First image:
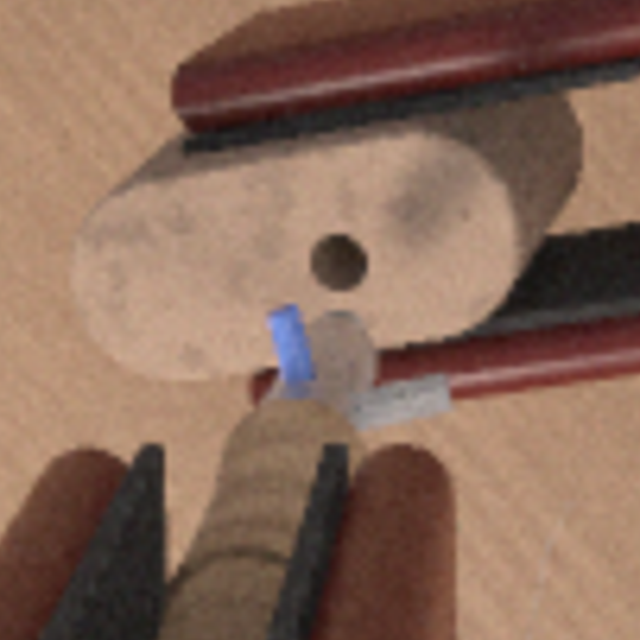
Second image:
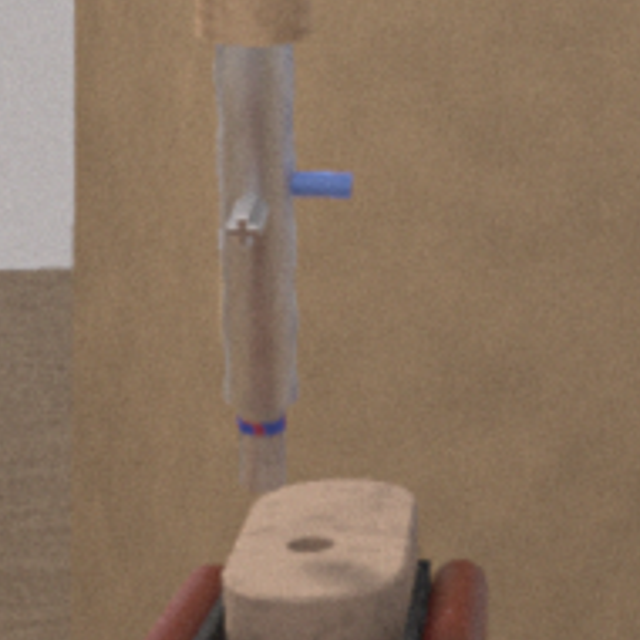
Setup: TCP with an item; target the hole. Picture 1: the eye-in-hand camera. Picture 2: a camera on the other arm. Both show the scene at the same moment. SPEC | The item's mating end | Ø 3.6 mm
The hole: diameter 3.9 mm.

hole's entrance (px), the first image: (338, 263)
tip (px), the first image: (340, 336)
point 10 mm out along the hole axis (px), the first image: (300, 308)
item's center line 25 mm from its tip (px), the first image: (309, 428)
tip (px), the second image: (263, 482)
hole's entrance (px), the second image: (311, 544)
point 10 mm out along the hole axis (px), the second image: (304, 420)
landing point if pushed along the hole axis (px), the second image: (267, 547)
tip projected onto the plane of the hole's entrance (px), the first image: (359, 311)

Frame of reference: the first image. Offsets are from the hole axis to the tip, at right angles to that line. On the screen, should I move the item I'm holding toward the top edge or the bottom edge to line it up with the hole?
top

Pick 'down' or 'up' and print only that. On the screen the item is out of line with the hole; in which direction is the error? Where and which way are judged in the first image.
down

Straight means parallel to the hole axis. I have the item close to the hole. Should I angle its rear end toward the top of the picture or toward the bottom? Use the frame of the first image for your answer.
Bottom

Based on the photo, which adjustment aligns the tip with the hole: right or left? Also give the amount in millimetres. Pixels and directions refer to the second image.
3.4 mm right

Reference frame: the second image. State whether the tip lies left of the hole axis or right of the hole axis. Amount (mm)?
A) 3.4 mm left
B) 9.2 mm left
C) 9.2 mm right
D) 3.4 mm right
A
